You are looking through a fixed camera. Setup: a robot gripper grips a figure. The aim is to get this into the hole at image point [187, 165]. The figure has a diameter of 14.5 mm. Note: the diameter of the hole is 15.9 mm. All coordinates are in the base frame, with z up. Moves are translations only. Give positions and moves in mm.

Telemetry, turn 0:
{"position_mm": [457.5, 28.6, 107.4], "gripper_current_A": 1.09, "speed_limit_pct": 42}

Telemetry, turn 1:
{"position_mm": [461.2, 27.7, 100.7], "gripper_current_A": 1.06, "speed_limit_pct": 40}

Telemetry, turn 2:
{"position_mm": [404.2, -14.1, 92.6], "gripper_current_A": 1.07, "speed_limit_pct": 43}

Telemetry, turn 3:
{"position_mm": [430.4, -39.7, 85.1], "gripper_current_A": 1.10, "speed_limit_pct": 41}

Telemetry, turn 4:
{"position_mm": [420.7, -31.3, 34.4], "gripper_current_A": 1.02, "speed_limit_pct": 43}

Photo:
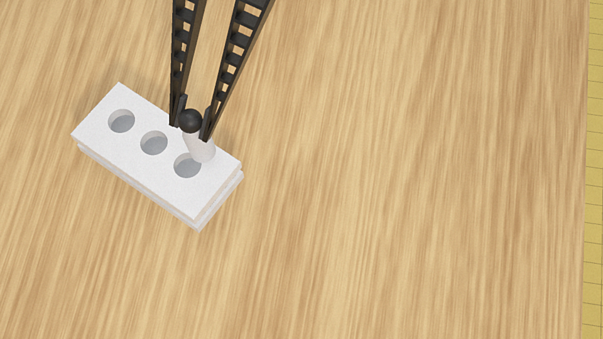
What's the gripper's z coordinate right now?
34.4

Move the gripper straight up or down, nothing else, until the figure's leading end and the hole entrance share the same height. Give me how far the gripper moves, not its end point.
[0.0, 0.0, -3.2]

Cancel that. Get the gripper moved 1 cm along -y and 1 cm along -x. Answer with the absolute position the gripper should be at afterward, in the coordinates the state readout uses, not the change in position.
[410.7, -41.3, 34.4]

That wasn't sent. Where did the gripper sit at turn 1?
[461.2, 27.7, 100.7]
